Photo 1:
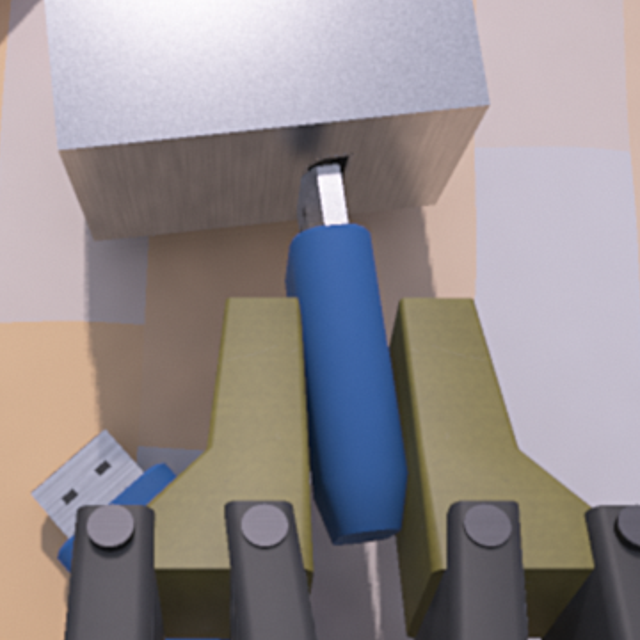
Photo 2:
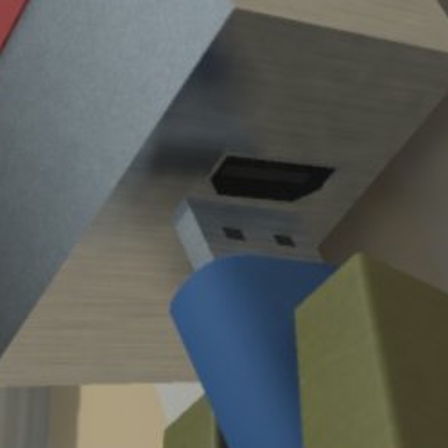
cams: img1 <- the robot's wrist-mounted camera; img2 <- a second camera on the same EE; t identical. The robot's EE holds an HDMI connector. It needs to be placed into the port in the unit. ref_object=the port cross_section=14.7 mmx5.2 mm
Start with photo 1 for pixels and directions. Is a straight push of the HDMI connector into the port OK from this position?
No. Tilt the HDMI connector's rear end 4 degrees away from the viewer, pivoting on its tip. Shift the HDMI connector 1 mm to the right and 6 mm away from the viewer. Then guide it straight in.
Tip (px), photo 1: (315, 191)
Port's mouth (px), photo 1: (324, 180)
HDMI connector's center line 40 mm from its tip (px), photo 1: (359, 497)
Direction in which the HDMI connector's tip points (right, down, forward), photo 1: [-0.11, -0.97, 0.24]
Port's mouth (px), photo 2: (269, 180)
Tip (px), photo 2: (230, 219)
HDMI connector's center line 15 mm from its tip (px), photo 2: (289, 343)
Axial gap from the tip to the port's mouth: 4 mm
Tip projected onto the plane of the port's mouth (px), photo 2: (214, 191)
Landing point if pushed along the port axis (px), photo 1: (312, 164)
